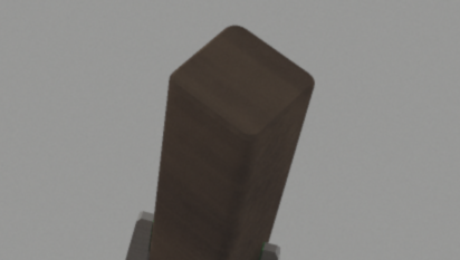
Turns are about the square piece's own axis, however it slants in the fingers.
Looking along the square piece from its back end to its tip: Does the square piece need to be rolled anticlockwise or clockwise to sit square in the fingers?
clockwise

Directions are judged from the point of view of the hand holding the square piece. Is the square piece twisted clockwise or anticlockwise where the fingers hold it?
anticlockwise
